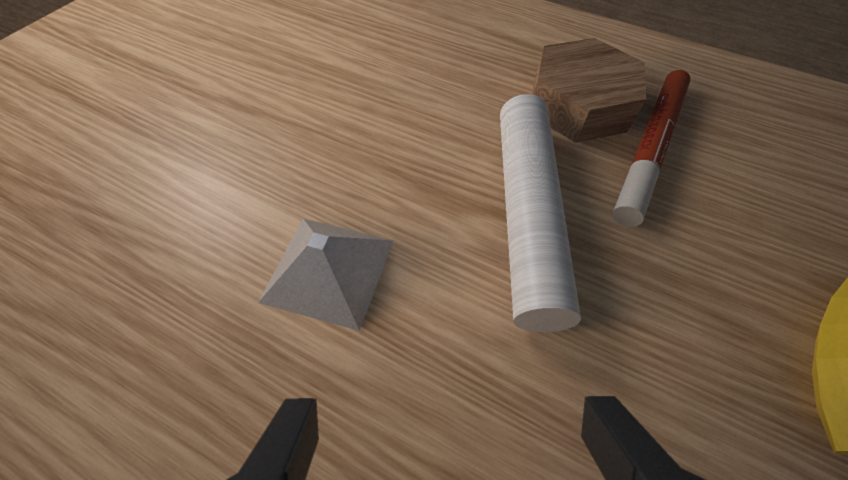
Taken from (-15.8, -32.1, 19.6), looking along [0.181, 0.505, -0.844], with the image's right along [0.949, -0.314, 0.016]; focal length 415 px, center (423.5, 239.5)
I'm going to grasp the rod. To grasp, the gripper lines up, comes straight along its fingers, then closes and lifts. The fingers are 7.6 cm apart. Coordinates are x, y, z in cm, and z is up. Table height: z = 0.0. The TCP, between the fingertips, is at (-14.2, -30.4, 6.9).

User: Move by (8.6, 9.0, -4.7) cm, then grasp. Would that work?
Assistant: Yes.

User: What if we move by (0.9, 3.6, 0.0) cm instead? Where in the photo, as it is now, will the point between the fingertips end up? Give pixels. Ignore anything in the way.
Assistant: (438, 298)

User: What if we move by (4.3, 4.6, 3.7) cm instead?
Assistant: (544, 182)

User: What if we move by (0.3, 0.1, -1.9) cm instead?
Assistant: (454, 421)
